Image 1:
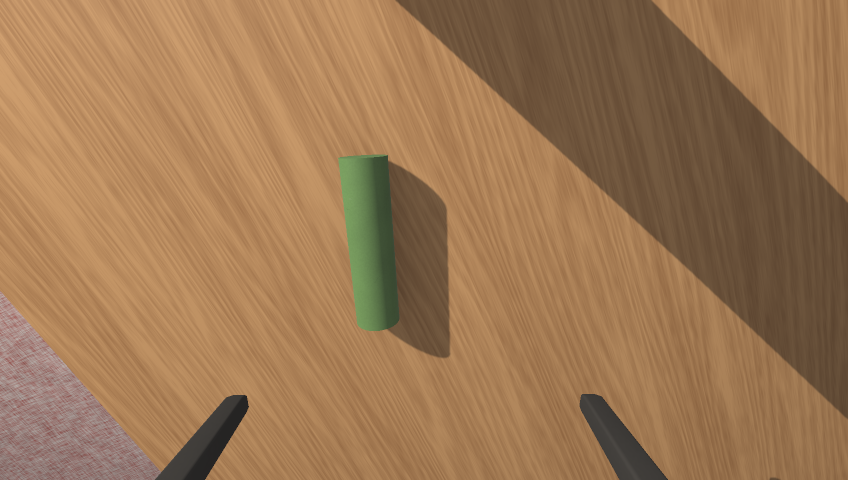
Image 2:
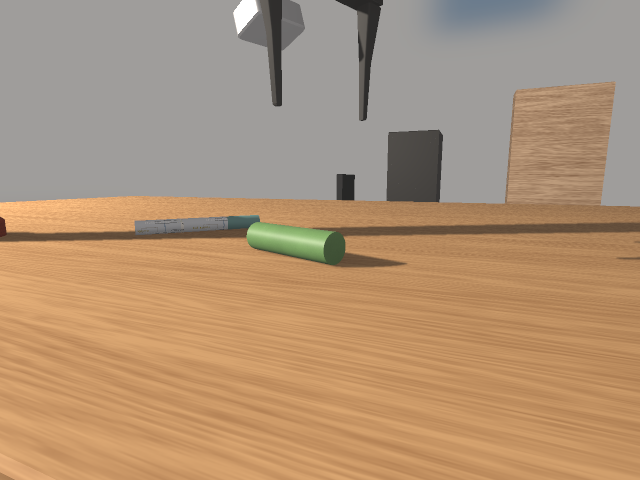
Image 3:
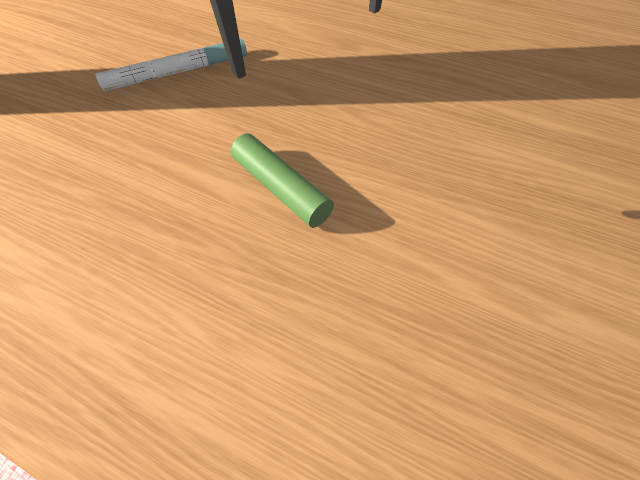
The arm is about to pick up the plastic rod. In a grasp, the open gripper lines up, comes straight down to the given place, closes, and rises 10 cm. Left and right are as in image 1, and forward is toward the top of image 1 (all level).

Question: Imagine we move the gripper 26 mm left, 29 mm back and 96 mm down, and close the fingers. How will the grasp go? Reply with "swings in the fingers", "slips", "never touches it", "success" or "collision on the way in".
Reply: success
